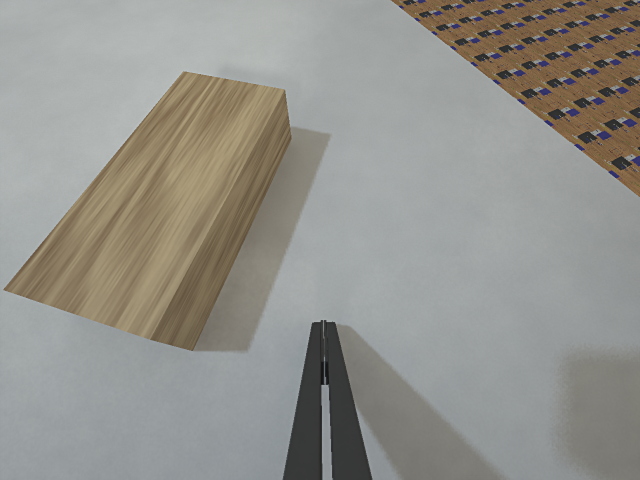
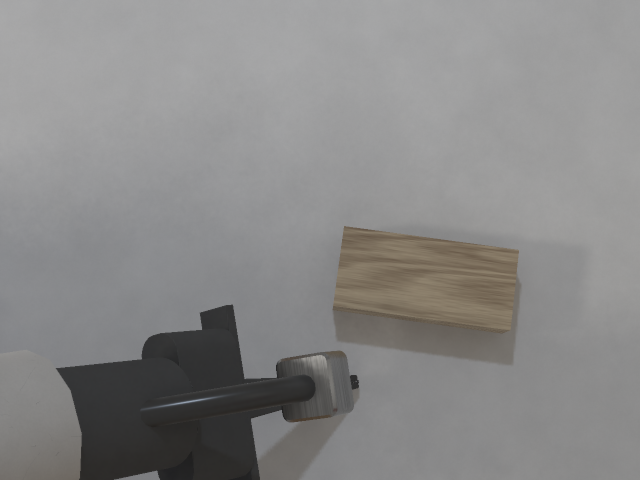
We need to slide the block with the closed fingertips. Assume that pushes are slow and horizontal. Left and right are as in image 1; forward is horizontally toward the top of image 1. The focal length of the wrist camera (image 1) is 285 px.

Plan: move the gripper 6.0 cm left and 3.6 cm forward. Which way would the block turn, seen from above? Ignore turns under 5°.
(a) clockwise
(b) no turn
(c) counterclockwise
a

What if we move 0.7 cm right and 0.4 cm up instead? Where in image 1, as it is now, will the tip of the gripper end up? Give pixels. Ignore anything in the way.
(343, 328)

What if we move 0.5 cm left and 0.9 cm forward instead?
(311, 305)

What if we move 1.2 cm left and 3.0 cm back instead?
(286, 429)
